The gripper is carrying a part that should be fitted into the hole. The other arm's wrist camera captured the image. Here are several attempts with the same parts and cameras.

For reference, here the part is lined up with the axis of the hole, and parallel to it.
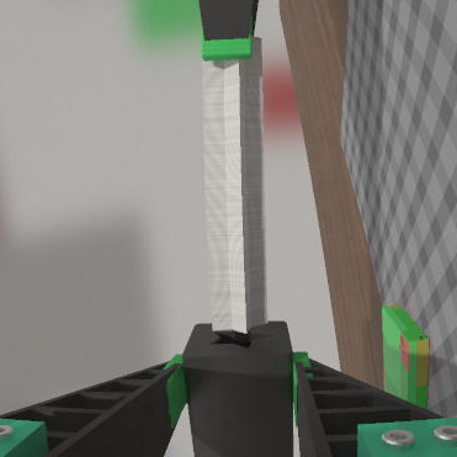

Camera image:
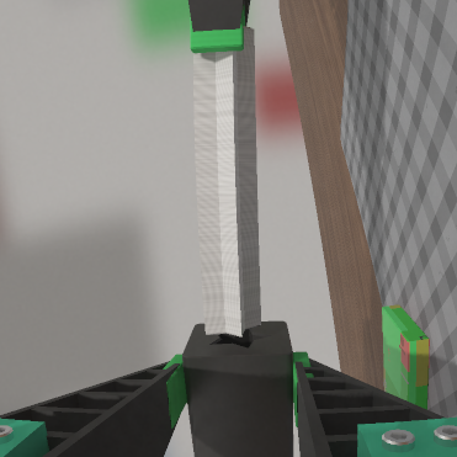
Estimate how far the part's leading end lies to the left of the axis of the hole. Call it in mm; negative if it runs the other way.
2.6

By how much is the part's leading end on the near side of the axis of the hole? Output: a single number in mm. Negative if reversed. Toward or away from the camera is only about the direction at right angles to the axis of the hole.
4.7

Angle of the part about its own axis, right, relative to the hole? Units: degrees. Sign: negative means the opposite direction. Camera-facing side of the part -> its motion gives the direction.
5

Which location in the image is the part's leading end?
(231, 327)

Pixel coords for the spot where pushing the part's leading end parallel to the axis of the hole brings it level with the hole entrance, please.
(231, 341)

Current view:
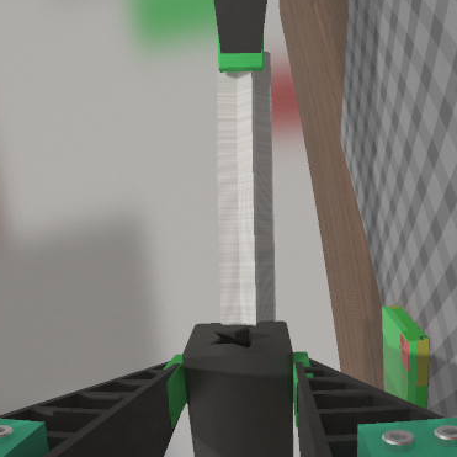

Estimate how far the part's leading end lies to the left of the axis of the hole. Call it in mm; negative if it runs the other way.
-3.0

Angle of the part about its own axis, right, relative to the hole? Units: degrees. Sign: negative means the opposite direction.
2

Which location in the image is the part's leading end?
(246, 322)

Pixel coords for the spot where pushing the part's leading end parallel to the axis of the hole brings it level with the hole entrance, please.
(247, 336)

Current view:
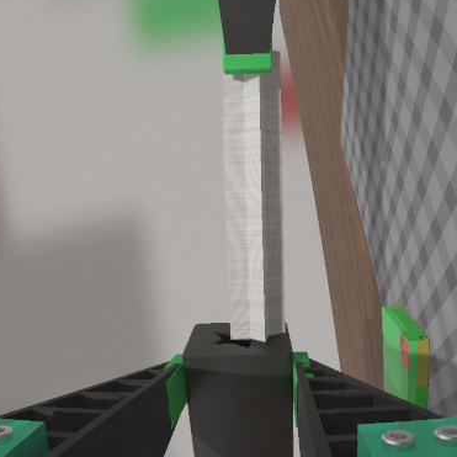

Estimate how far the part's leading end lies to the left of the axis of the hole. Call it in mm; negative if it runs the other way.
-6.2

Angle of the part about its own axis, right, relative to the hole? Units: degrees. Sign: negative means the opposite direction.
0

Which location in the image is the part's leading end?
(255, 334)

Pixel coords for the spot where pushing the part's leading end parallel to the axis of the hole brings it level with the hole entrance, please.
(255, 336)

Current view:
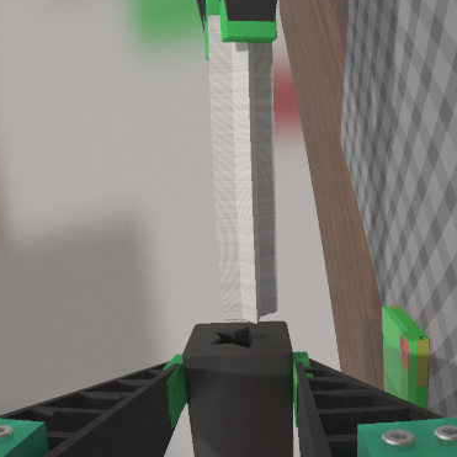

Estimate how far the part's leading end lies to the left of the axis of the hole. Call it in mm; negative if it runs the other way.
-3.9

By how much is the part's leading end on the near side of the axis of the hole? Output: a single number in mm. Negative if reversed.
-1.9

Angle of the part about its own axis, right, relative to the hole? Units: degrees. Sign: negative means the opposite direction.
-1

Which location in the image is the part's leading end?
(248, 313)

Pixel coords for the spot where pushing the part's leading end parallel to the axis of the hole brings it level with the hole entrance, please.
(249, 334)
